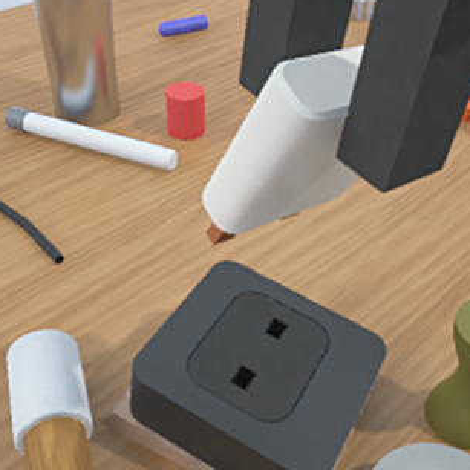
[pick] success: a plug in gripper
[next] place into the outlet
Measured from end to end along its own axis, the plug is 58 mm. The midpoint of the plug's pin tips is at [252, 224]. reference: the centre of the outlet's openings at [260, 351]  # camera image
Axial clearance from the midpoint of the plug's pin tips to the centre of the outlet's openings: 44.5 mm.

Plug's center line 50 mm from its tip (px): [346, 100]
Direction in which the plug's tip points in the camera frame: [-0.35, 0.48, 0.80]
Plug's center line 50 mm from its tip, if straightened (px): [294, 52]
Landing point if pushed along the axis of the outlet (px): [228, 327]
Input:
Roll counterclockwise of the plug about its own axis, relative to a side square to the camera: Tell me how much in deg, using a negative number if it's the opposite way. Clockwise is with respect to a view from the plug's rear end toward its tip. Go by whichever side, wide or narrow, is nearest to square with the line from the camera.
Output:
-27
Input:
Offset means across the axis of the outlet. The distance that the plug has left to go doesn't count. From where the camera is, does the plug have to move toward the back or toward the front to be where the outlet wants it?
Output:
front
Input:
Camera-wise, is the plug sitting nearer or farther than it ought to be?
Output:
farther
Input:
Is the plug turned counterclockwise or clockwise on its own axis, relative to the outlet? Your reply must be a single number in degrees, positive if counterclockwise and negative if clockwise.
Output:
-26
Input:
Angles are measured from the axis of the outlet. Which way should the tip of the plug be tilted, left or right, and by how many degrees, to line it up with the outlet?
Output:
Right, 15 degrees
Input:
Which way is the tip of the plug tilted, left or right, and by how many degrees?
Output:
Left, 15 degrees
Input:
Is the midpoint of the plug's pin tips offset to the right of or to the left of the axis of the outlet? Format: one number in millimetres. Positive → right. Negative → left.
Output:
-11.6
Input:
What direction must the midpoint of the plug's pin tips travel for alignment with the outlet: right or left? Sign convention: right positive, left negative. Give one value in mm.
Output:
11.6
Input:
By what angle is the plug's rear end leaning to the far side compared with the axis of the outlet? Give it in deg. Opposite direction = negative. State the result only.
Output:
-11
